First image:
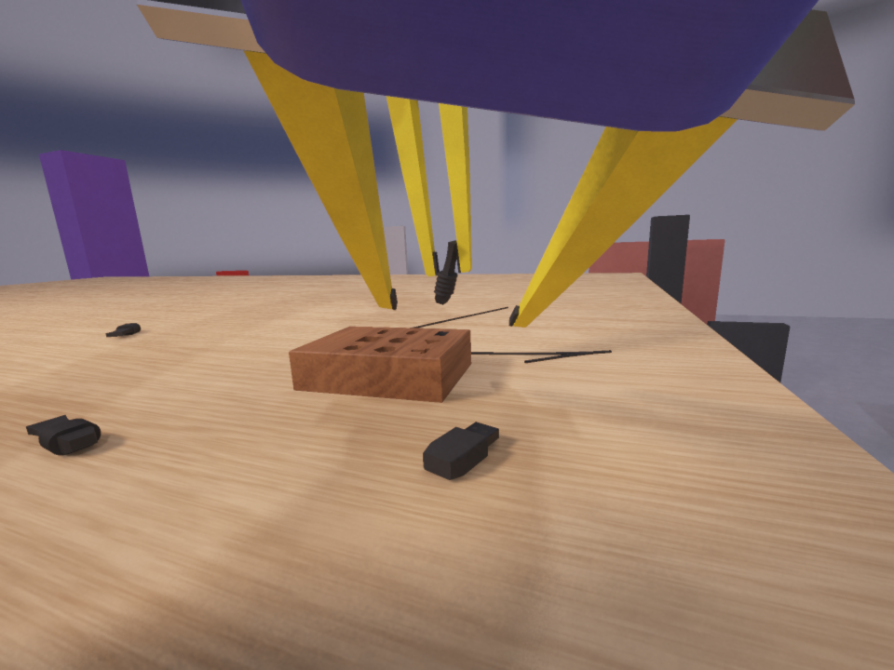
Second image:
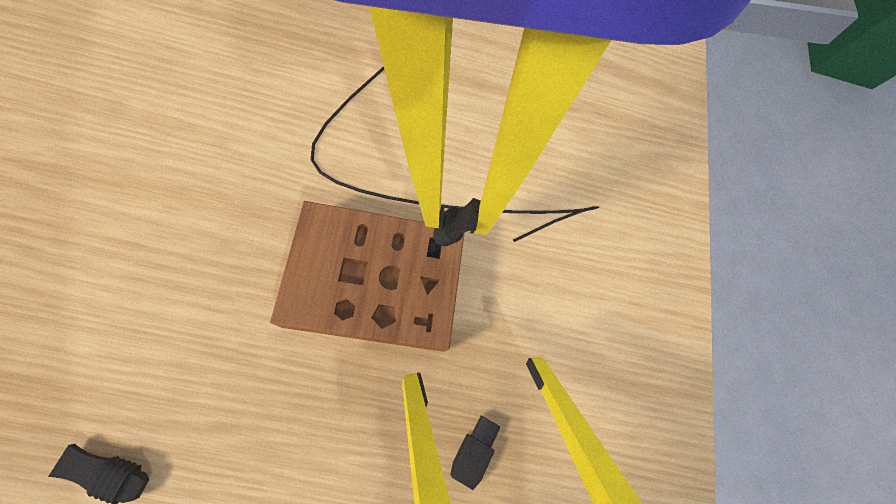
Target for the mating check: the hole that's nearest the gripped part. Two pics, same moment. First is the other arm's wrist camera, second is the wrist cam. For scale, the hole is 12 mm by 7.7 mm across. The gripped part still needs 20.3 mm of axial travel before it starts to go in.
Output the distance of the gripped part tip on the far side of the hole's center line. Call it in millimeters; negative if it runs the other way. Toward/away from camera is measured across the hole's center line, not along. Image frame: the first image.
2.2

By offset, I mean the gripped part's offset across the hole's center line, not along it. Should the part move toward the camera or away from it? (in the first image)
toward

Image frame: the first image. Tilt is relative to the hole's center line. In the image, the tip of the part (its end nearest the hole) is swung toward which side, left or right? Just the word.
left

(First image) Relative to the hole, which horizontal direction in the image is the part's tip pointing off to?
Left

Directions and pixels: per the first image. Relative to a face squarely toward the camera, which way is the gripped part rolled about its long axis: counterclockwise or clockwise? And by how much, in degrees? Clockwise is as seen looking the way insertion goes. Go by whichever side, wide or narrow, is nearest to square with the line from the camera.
Clockwise, 17°

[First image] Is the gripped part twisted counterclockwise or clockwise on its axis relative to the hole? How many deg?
Clockwise, 3°

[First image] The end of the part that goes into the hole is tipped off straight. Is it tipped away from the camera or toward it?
away

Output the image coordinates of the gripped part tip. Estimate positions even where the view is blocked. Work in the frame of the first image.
[441, 302]

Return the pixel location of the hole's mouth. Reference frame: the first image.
[441, 333]

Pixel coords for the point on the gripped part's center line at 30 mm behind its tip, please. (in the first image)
[451, 257]

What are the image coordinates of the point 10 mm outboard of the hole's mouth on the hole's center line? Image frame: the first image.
[441, 318]

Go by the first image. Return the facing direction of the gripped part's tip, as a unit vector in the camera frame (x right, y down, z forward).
[-0.21, 0.90, 0.38]

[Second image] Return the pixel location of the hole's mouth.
[434, 247]

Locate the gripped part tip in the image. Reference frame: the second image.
[439, 232]

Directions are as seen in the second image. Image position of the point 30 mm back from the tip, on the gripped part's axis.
[464, 219]

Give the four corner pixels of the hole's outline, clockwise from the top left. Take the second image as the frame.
[429, 237], [442, 239], [439, 259], [426, 256]

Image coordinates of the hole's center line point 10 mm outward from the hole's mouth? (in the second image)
[436, 242]

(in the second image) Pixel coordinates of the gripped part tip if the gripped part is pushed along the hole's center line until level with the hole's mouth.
[435, 244]

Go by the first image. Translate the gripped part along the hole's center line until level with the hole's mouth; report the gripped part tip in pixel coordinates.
[442, 332]

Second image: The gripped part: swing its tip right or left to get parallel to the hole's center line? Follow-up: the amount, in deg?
Right, 17°

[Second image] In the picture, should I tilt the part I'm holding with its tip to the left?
No

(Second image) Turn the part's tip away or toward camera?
toward

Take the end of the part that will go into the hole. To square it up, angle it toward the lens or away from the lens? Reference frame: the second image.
Toward the lens
